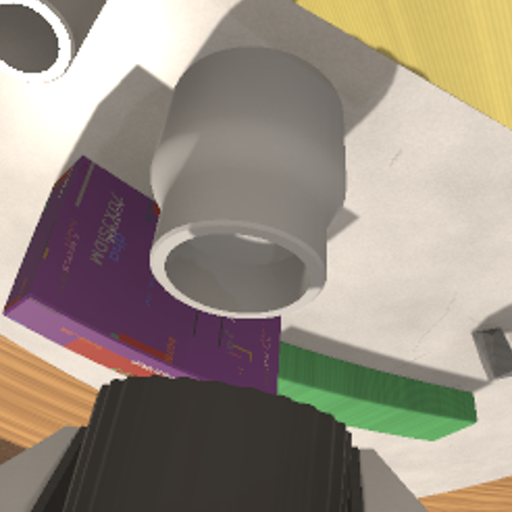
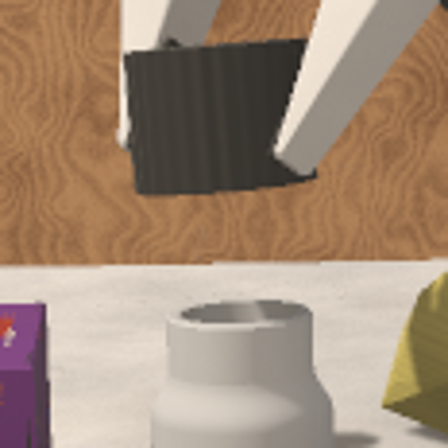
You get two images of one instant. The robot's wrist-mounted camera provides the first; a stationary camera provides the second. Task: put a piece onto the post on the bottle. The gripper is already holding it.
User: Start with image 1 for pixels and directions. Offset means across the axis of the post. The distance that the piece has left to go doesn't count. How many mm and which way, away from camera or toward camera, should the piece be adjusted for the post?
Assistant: 2.7 mm toward the camera.
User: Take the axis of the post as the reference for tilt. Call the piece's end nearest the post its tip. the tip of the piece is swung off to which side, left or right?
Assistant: right
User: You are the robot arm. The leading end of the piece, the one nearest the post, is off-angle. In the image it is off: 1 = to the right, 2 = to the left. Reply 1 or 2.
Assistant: 1
